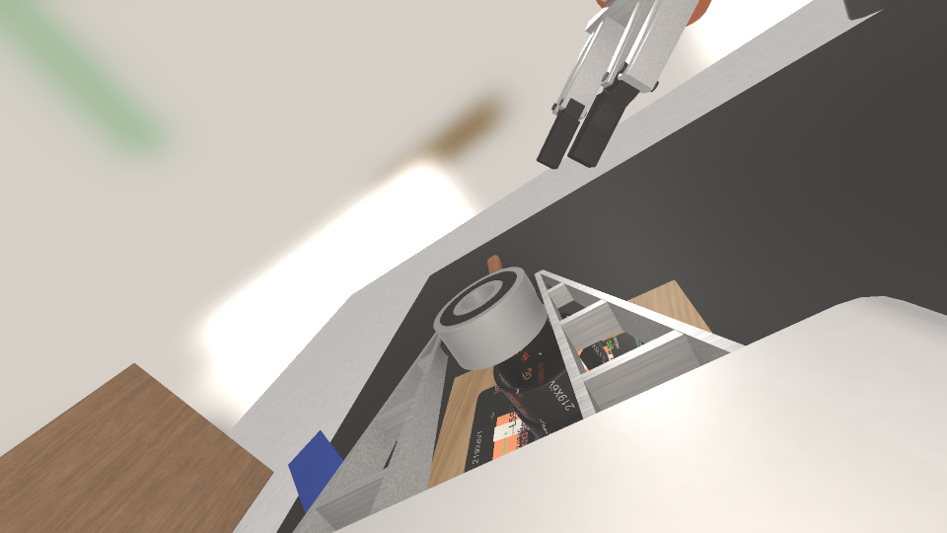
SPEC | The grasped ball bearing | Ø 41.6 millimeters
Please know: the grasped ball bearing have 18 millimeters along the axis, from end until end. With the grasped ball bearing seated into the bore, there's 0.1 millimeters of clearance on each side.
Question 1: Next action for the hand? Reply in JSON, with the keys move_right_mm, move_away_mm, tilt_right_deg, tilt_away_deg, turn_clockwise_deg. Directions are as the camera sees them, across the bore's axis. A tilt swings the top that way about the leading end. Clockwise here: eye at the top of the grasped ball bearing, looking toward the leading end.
{"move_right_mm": 8.0, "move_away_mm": 6.3, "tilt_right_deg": -5, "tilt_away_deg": -4, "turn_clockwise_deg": 0}

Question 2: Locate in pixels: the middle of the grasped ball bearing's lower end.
(501, 333)

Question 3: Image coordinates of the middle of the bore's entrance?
(537, 347)

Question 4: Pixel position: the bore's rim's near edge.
(557, 371)

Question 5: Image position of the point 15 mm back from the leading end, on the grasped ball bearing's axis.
(481, 303)

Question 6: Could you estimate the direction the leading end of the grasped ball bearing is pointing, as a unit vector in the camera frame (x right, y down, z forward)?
[0.53, 0.82, 0.23]

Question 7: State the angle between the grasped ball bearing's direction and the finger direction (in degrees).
90 deg

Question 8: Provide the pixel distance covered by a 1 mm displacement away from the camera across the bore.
1.3

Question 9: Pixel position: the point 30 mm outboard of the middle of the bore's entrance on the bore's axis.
(498, 297)

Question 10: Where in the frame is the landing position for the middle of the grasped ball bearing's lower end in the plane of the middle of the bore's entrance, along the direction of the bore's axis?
(527, 366)
